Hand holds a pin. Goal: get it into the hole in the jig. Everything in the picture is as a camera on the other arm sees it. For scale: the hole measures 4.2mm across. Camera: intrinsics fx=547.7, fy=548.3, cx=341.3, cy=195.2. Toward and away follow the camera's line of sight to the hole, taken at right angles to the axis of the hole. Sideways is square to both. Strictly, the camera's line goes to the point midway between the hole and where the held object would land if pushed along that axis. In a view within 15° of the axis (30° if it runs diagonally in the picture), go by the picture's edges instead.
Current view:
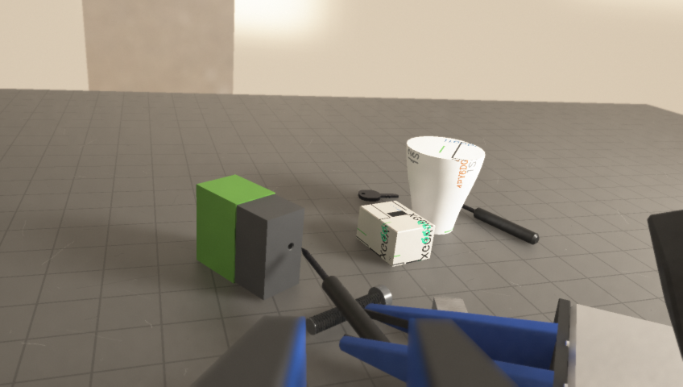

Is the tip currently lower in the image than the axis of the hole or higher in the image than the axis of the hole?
higher

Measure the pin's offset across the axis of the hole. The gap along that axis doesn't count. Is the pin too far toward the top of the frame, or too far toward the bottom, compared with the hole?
Too far toward the top

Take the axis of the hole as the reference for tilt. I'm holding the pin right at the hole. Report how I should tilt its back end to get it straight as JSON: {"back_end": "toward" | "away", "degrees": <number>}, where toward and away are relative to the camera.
{"back_end": "away", "degrees": 16}

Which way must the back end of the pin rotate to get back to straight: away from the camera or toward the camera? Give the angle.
Away from the camera, 16°

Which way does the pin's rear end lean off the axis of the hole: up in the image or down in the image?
down

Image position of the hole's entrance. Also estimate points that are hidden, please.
(290, 246)

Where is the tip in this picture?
(301, 248)

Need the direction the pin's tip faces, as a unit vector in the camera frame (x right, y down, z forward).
[-0.45, -0.42, 0.79]

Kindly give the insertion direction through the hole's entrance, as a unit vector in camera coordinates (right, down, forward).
[-0.75, -0.31, 0.58]

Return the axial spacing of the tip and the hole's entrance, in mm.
7.7

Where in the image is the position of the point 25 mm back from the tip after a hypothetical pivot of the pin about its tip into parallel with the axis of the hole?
(331, 263)

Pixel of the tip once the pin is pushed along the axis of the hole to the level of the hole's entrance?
(292, 243)
